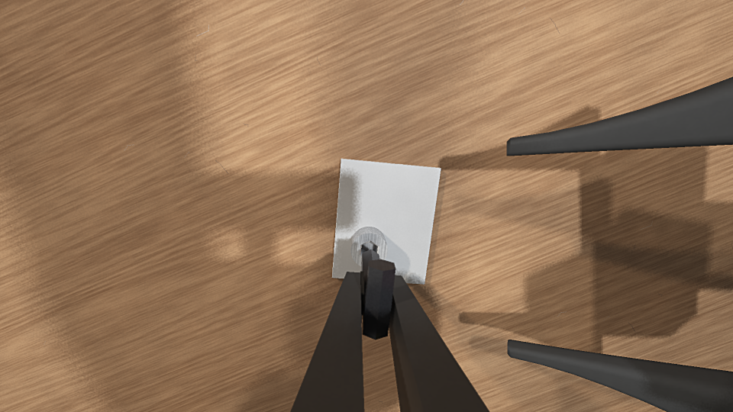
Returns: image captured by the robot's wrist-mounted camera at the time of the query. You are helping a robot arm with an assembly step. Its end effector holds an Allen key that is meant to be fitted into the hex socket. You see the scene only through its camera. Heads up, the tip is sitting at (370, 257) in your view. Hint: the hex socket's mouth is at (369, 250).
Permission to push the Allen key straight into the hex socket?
Yes. It's lined up and straight, so guide it straight in.
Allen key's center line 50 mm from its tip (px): (376, 318)
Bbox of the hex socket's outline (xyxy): [360, 242, 377, 259]
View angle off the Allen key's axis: 22°
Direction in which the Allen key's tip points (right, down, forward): [-0.04, -0.21, 0.98]
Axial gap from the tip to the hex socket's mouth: 9.1 mm
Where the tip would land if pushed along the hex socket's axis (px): (369, 250)
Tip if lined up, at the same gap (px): (369, 257)
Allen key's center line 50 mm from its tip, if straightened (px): (376, 319)
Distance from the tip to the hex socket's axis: 0.1 mm
